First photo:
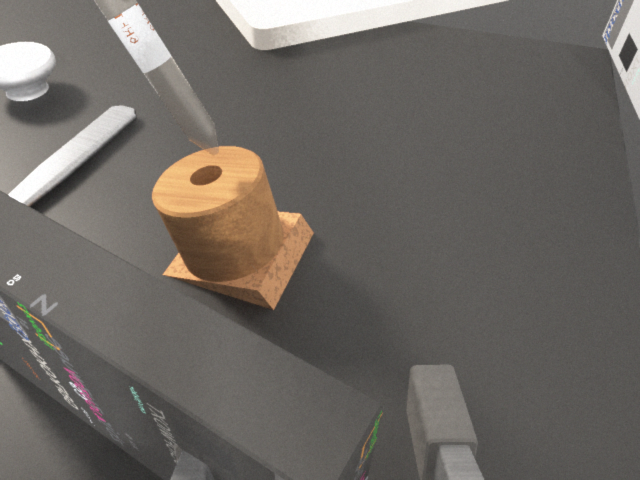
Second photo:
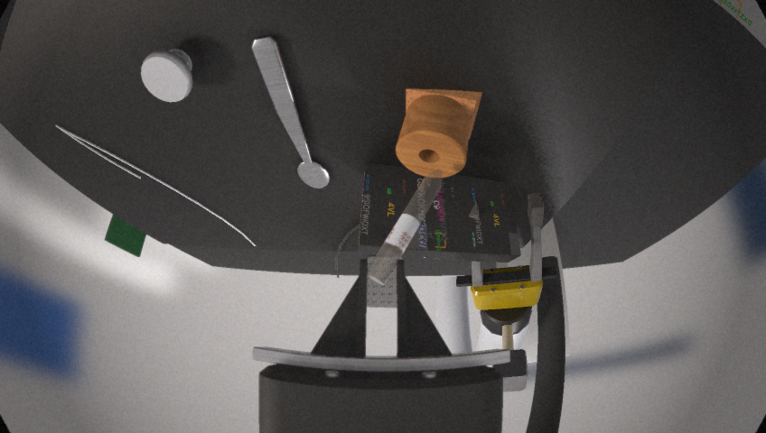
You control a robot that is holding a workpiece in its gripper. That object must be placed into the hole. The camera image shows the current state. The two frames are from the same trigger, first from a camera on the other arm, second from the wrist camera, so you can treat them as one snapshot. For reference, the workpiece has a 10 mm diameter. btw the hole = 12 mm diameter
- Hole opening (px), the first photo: (206, 175)
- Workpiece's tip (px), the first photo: (215, 153)
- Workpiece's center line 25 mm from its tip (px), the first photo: (173, 89)
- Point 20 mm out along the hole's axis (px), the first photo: (186, 126)
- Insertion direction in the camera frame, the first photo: [0.19, 0.72, 0.67]
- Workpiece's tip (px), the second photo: (439, 170)
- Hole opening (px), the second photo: (429, 156)
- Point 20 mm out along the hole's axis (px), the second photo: (423, 185)
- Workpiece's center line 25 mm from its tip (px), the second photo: (418, 206)
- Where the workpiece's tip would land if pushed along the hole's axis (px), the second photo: (441, 157)
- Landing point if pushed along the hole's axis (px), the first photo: (224, 175)

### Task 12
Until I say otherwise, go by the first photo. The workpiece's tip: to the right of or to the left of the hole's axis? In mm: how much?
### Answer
Right, 5.9 mm

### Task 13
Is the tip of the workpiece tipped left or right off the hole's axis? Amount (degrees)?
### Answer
Right, 12.1°

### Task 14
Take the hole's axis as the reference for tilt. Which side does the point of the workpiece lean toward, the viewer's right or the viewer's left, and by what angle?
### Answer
The viewer's right, 12.1°

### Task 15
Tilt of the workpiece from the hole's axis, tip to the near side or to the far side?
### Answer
Near side

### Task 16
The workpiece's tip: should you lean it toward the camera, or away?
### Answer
away

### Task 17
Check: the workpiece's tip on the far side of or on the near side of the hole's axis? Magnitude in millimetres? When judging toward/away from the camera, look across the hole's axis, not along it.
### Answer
Near side, 4.1 mm

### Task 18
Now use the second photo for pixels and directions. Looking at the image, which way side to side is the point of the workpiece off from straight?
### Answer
Right

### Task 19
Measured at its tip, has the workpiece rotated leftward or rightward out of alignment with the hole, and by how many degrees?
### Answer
Rightward, 16.3°
